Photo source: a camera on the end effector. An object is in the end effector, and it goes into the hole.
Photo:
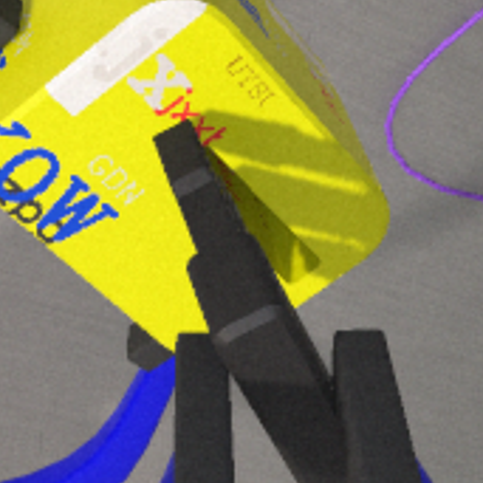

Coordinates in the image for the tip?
[209, 198]
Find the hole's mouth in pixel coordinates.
[249, 217]
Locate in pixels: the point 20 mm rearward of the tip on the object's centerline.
[248, 289]
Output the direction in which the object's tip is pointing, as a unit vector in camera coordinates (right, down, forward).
[-0.23, -0.62, 0.75]
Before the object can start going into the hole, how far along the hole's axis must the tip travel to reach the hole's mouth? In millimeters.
5 mm
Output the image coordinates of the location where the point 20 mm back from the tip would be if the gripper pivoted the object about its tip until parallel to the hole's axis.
[237, 295]
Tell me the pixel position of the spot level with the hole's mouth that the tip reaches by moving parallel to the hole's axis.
[203, 177]
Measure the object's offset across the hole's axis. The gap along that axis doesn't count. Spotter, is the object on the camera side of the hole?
Yes
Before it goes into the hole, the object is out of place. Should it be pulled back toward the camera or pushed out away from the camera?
Pushed out
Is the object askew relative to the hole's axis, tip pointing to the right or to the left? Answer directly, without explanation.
Left
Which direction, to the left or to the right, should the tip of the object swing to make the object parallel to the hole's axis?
Right
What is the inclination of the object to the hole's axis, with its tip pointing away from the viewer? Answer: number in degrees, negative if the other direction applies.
1
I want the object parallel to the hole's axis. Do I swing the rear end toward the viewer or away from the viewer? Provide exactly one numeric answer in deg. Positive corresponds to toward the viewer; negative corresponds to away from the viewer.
-1
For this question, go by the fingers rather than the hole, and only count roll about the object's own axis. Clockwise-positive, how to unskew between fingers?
+24°
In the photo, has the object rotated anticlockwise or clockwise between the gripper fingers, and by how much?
It has rotated 24° anticlockwise between the fingers.
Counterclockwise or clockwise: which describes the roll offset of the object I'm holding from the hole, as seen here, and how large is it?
Clockwise, 14°.
